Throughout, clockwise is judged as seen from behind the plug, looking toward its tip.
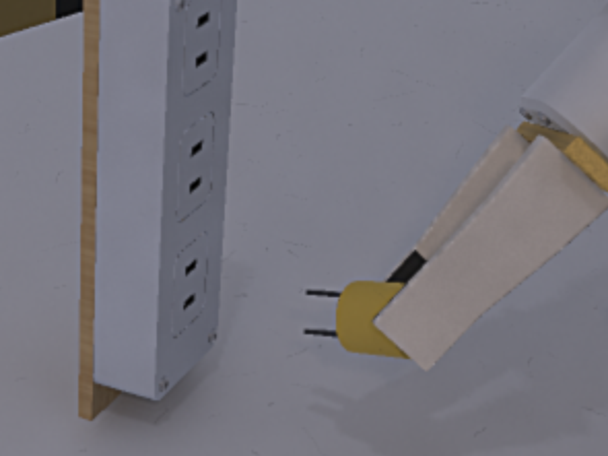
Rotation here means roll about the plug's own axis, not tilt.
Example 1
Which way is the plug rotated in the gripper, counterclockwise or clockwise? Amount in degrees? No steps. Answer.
clockwise, 7°
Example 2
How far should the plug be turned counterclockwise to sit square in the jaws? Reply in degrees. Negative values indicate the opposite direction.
7
